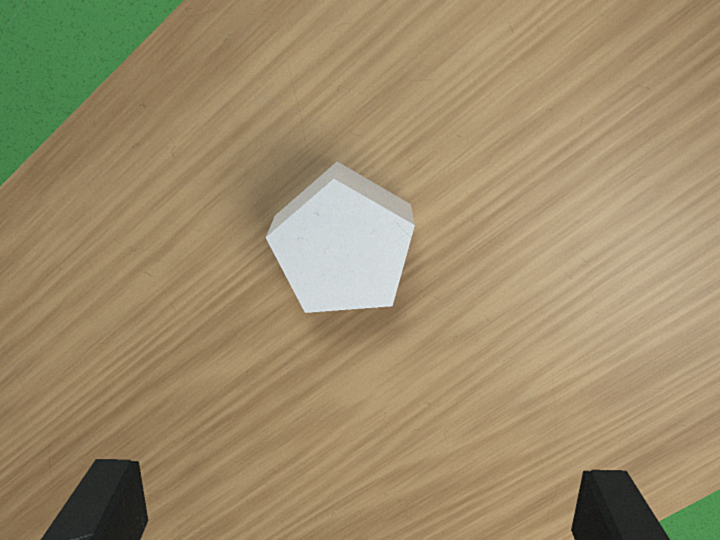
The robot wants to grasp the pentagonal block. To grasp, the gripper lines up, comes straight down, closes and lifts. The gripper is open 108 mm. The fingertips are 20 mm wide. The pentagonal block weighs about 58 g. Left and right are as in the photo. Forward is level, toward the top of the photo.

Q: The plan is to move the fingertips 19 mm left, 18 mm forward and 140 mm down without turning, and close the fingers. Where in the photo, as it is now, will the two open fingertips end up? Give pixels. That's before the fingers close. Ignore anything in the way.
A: (198, 229) and (442, 234)

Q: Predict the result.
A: It's held firmly, and lifts cleanly.

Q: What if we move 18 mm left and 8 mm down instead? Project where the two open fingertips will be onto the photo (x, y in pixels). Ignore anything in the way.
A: (86, 467) and (498, 476)

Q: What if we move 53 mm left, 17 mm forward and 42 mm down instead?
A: (8, 343) and (365, 350)

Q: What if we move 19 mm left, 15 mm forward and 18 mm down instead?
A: (87, 398) and (492, 407)
